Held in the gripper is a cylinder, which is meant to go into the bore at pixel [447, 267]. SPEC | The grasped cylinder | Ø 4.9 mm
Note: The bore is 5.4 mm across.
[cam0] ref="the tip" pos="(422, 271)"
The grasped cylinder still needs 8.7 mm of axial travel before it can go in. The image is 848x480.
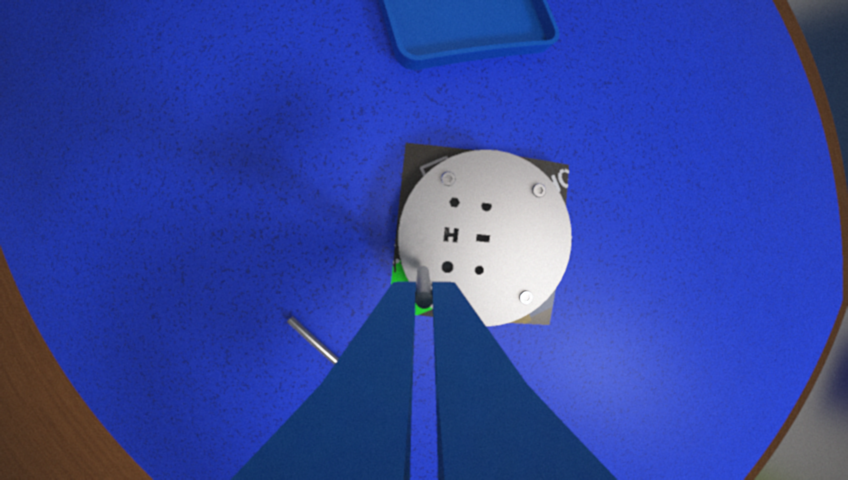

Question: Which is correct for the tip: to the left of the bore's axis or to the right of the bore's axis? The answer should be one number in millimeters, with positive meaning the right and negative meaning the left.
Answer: -11
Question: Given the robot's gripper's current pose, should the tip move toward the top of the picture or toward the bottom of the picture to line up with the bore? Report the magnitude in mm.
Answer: 1 mm up
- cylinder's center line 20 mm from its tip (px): (423, 280)
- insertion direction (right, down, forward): [0.00, -0.07, 1.00]
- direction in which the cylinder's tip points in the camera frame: [-0.01, -0.07, 1.00]
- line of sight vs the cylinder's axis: 9 deg
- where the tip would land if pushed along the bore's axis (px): (423, 268)
